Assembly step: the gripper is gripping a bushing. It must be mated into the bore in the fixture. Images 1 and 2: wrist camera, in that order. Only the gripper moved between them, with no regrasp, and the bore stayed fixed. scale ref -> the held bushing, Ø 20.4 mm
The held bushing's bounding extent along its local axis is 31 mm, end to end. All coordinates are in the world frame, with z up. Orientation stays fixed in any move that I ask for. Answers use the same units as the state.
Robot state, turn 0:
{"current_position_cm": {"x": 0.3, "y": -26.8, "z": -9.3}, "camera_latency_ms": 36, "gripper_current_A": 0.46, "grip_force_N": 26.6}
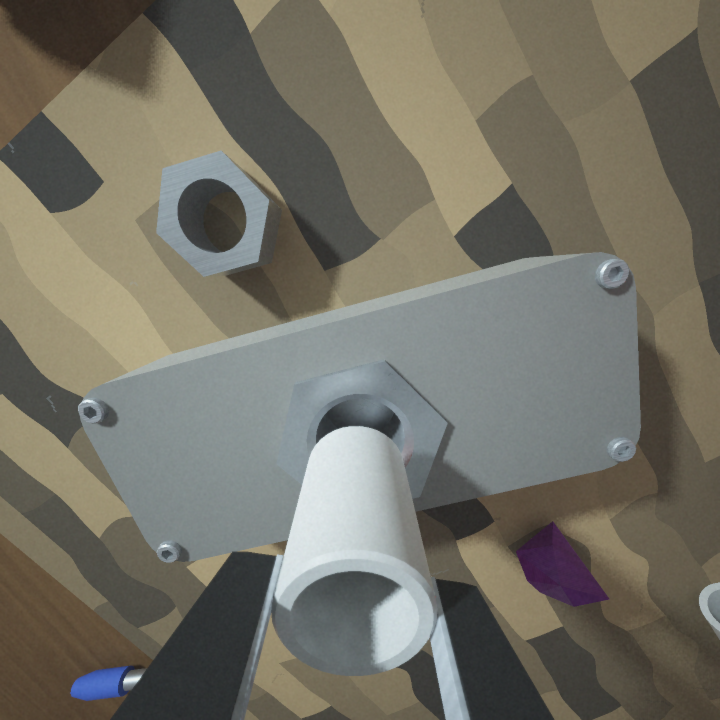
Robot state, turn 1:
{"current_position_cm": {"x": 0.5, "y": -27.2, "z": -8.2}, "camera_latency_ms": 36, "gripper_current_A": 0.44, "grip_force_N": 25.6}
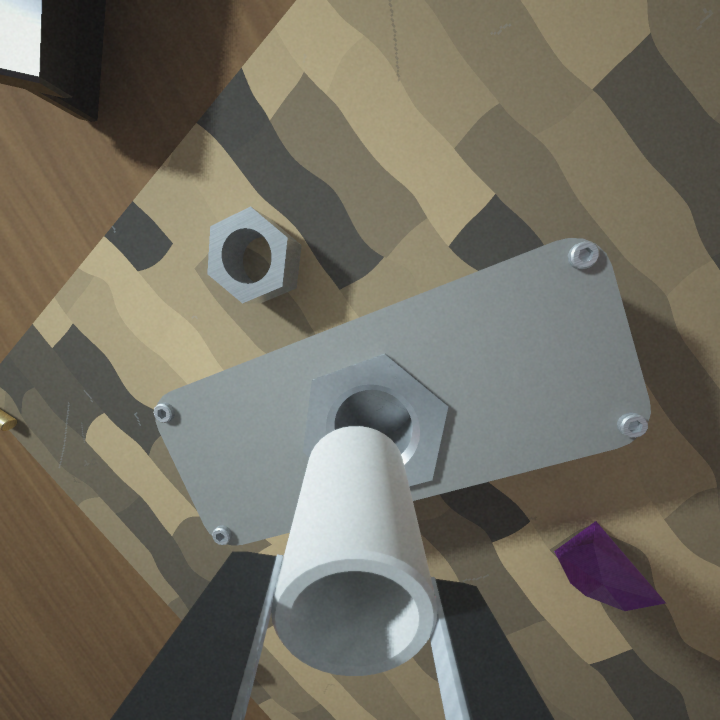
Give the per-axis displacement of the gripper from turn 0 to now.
{"x": 0.2, "y": -0.4, "z": 1.1}

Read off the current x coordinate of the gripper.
0.5
